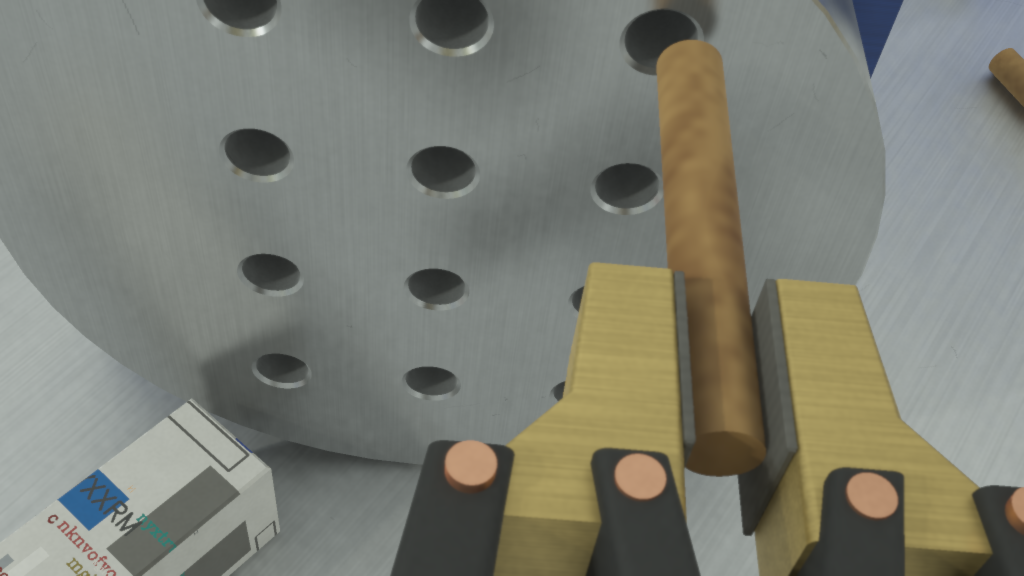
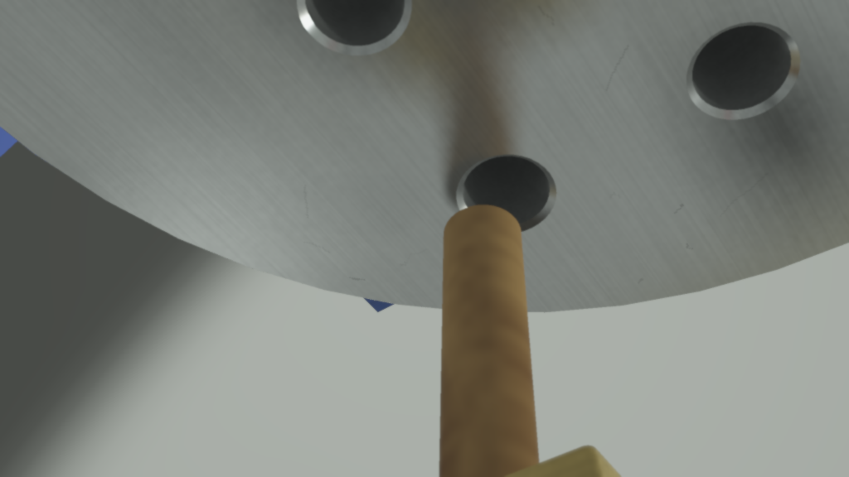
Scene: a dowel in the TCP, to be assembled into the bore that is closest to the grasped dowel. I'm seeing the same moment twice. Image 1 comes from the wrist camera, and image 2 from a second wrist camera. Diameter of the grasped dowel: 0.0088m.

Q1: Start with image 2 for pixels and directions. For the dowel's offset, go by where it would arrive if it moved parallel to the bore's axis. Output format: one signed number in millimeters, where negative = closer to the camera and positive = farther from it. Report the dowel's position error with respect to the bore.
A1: 2.0

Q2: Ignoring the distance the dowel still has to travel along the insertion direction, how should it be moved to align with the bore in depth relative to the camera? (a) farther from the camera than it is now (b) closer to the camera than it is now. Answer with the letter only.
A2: b

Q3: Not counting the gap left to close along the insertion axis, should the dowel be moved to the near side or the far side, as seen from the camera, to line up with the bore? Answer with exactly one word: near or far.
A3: near

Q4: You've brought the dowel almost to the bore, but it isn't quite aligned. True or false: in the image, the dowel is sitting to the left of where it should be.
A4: True
